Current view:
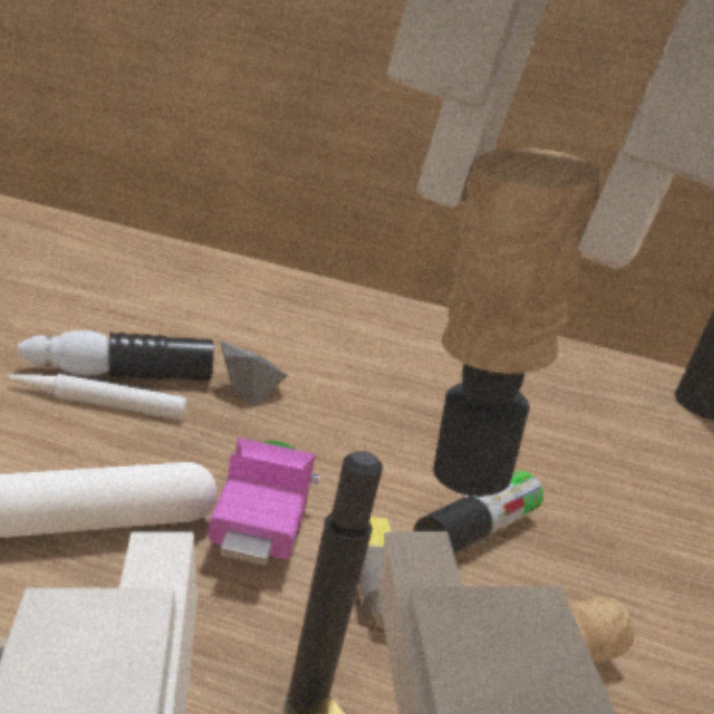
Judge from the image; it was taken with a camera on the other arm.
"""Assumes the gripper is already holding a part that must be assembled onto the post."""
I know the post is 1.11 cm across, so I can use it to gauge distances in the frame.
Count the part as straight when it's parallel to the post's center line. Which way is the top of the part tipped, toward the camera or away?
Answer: toward
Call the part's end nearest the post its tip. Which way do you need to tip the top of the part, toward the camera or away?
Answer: away
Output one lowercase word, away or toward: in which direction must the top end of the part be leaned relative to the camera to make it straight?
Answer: away
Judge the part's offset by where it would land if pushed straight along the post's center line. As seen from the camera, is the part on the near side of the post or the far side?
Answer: near
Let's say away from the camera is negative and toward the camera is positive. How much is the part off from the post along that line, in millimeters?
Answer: +15.7 mm
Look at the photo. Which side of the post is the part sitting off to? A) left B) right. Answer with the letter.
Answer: B
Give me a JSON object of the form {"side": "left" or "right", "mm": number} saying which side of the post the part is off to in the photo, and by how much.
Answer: {"side": "right", "mm": 27.5}
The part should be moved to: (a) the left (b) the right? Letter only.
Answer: a
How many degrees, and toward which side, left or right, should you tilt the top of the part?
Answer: 6 degrees, right
